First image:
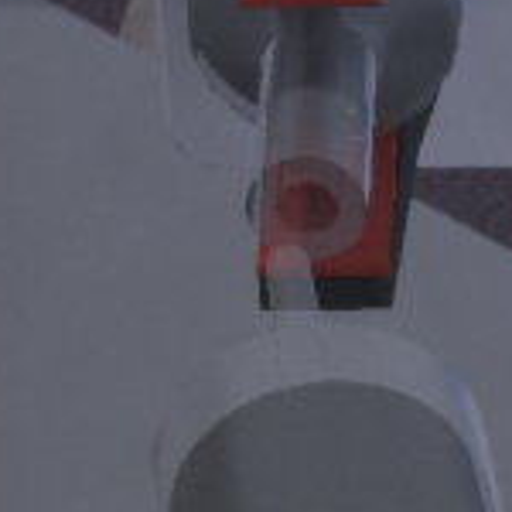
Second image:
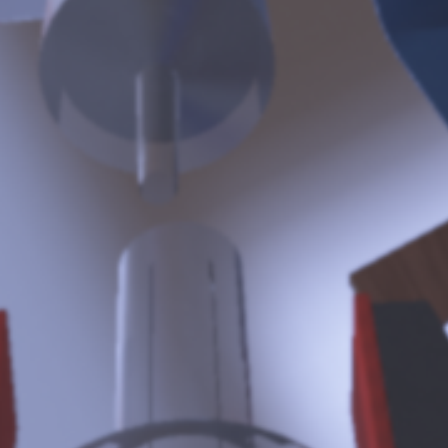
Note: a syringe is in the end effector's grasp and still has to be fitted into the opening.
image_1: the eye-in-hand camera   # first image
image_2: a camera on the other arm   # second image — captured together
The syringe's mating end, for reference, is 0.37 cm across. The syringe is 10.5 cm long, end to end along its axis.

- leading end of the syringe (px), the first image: [286, 262]
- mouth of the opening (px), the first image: [307, 209]
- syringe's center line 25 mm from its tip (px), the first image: [321, 478]
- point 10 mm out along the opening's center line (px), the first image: [300, 284]
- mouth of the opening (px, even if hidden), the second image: [181, 271]
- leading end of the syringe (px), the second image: [158, 187]
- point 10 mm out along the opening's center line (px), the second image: [179, 192]
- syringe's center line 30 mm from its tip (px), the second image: [157, 40]
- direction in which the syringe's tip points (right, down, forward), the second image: [0.09, 0.34, -0.94]
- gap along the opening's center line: 9.5 mm
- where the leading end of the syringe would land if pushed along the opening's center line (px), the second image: [159, 262]
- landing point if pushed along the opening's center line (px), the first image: [294, 190]
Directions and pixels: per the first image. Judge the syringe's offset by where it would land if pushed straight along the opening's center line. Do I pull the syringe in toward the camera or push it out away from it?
Push it out away from the camera, 1.5 mm.
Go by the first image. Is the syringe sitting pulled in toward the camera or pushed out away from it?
Pulled in toward the camera, 1.5 mm.
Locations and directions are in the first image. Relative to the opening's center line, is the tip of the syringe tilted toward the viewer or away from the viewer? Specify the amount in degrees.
away, 1°
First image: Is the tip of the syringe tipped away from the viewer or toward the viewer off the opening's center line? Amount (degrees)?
away, 1°
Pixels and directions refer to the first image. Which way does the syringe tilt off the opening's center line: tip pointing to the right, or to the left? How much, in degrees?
left, 8°
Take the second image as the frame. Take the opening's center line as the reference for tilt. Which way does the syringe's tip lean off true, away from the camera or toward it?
Toward
